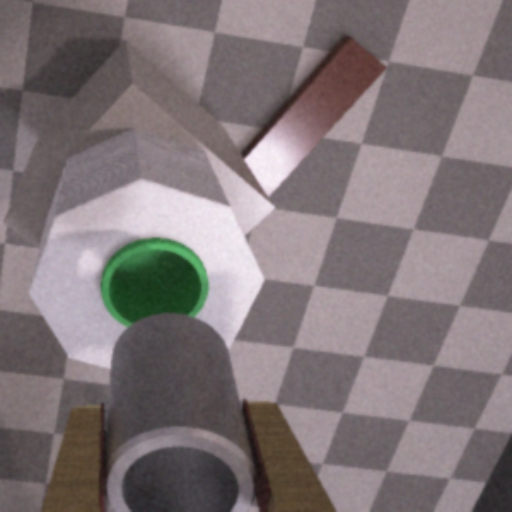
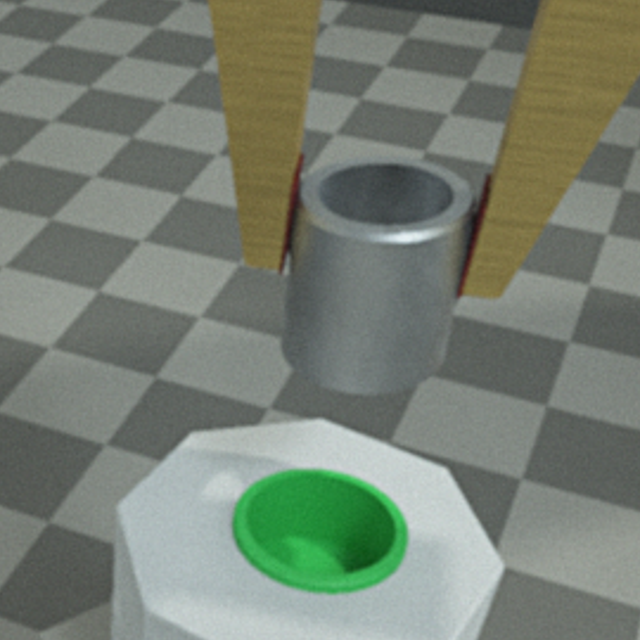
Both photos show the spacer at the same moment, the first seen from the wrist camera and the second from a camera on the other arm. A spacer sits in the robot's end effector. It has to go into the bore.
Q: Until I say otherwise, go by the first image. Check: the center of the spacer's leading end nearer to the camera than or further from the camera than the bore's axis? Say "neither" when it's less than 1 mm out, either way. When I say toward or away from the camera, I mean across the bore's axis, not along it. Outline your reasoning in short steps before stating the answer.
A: The first image: leading end at x=170, y=362, bore at x=155, y=289
The second image: leading end at x=361, y=347, bore at x=320, y=522
Let g be the gap along the axis, d the offset away from the first image's camera, and s the offset to the right in the first image
s ≈ 1.5 mm
In the first image it looks 15.8 mm out along the axis: 0.62 g + 0.79 d - 0.01 s = 15.8
In the second image it looks 30.6 mm out along the axis: 0.75 g - 0.66 d + 0.09 s = 30.6
Solving: g = 34.4 mm, d = -7.0 mm
=> nearer
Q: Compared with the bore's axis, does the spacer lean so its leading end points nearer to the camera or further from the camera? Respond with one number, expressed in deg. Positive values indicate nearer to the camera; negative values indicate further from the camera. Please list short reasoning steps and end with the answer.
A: Leading end at x=170, y=362
20 mm back along its center line: x=176, y=446
If it were straight, that would be at x=182, y=446
The difference has a component of 0.6 px nearer to the camera
At about 3.94 px/mm, that's 0.6 / 3.94 = 0.2 mm
Its back end leans asin(0.2 / 20) = 1° that way, so its leading end points further from the camera
=> -1
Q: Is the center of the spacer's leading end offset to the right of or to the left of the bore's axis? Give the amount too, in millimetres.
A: 1.5 mm right
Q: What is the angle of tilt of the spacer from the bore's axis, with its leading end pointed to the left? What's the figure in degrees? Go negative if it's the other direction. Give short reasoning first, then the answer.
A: Leading end at x=170, y=362
20 mm back along its center line: x=176, y=446
If it were straight, that would be at x=182, y=446
The difference has a component of 5.6 px to the left
At about 5.27 px/mm, that's 5.6 / 5.27 = 1.1 mm
Its back end leans asin(1.1 / 20) = 3° that way, so its leading end points to the right
=> -3
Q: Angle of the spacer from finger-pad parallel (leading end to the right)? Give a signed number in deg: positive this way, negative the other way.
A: 3
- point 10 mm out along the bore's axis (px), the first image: x=157, y=313
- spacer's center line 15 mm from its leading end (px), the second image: x=373, y=268
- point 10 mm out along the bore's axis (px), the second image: x=329, y=482
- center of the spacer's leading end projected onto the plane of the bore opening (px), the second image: x=328, y=498
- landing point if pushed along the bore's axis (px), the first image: x=157, y=269
